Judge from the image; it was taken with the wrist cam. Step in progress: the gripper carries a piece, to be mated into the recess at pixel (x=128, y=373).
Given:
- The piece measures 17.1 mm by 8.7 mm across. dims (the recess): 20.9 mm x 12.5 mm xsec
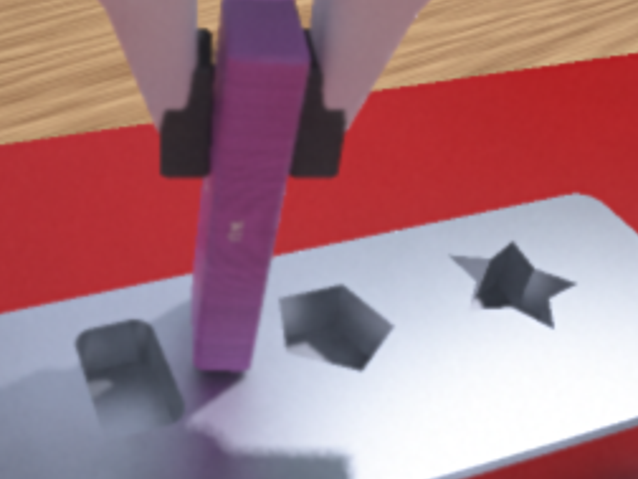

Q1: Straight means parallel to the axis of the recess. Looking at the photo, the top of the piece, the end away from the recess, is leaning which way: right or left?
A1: right
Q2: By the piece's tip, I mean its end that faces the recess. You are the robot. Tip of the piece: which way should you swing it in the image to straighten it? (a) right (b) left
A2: a
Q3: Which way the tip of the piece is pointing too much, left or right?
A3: It points too much to the left.
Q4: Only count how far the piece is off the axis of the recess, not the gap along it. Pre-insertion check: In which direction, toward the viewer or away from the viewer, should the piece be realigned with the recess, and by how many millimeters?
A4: Toward the viewer, 8.6 mm
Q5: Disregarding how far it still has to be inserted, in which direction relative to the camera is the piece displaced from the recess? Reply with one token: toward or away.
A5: away
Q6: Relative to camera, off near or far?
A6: Far
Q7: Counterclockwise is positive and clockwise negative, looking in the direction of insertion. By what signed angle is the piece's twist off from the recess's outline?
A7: -18°
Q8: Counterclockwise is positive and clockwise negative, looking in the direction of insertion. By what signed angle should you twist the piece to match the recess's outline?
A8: +18°
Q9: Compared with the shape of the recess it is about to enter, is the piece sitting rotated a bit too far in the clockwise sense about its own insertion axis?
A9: Yes
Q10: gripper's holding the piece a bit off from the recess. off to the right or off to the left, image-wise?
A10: to the right
